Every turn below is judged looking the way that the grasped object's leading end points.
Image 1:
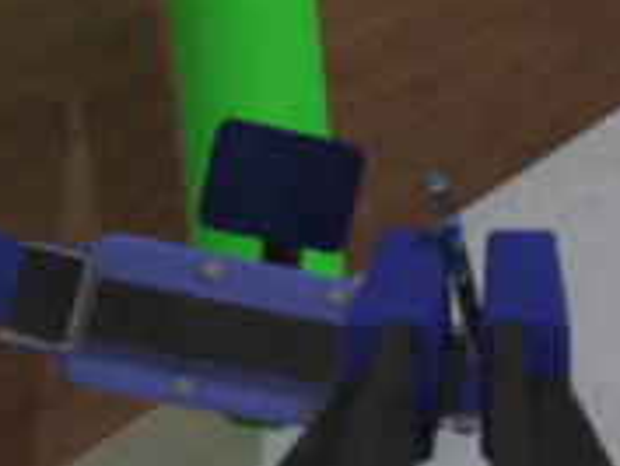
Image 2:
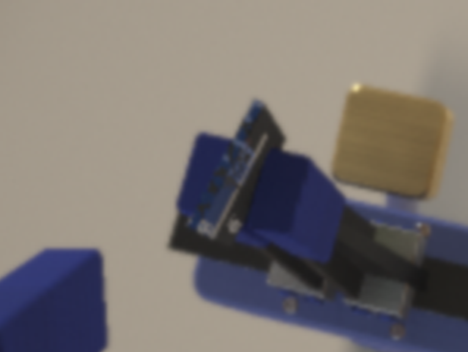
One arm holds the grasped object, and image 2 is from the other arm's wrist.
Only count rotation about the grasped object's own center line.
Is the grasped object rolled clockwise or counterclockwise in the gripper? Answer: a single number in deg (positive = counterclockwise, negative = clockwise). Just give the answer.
+12
